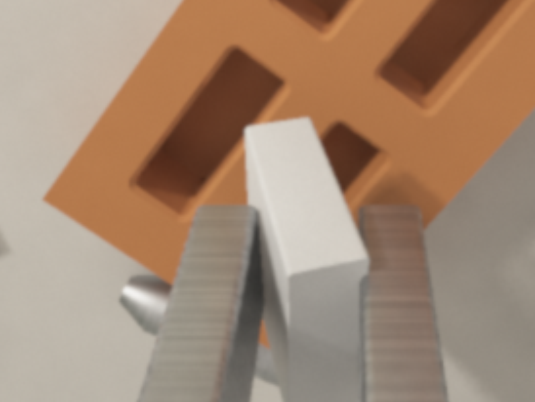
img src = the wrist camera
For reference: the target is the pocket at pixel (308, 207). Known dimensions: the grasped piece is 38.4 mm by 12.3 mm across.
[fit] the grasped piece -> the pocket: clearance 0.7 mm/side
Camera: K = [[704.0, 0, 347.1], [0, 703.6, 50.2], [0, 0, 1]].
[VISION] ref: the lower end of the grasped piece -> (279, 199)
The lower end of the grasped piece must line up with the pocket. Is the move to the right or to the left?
Right
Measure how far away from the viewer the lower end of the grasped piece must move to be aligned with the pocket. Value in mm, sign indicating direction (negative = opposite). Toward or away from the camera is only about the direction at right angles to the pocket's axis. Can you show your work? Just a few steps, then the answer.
Leading end at (279, 199), pocket at (308, 207)
Gap along the axis ≈ 13.4 mm
Pushed straight in, it lands at (287, 169)
Its miss has a component of 32.6 px toward the viewer
Scale that way ≈ 4.18 px/mm
Offset = 32.6 / 4.18 = 7.8 mm
Answer: 7.8
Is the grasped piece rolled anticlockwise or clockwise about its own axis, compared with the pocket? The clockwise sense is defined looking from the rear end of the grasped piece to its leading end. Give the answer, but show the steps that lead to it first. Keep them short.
Across its leading end, its midline runs from (248, 204) to (309, 193)
Matched to the pocket, that would run from (253, 189) to (303, 208)
So it's rolled about 37° anticlockwise
Answer: Anticlockwise
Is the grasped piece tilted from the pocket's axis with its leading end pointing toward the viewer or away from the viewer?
Toward
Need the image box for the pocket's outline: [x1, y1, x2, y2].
[230, 122, 389, 286]
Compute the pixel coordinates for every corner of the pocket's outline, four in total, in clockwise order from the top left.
(338, 122), (389, 159), (280, 286), (230, 253)
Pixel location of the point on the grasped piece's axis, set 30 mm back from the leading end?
(318, 325)
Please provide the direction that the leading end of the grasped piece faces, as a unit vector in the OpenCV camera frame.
[-0.29, -0.51, 0.81]
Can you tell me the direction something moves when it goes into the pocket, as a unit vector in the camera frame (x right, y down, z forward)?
[0.04, -0.28, 0.96]
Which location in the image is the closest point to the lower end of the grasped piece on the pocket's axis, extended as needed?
(301, 240)
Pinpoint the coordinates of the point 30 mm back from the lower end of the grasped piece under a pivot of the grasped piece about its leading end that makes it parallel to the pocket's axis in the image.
(253, 291)
